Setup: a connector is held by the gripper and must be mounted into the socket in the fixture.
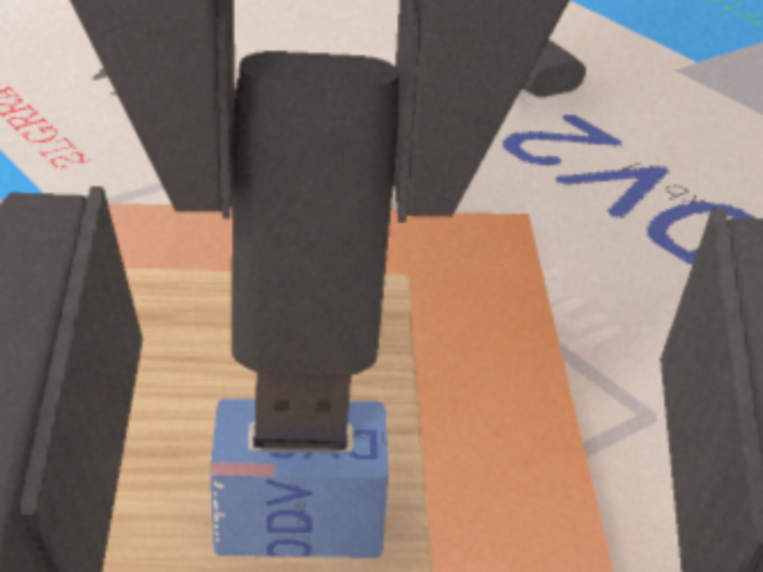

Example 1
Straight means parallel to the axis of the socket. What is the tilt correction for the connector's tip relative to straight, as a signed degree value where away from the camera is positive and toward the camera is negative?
+3°
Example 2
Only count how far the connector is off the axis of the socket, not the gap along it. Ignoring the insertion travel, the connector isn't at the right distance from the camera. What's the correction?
Move it farther from the camera.
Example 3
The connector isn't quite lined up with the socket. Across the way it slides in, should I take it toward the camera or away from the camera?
away
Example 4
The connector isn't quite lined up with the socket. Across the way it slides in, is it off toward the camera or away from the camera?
toward
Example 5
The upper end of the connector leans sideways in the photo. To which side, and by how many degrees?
Right, 2°
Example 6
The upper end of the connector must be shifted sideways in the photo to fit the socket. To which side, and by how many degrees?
Left, 2°
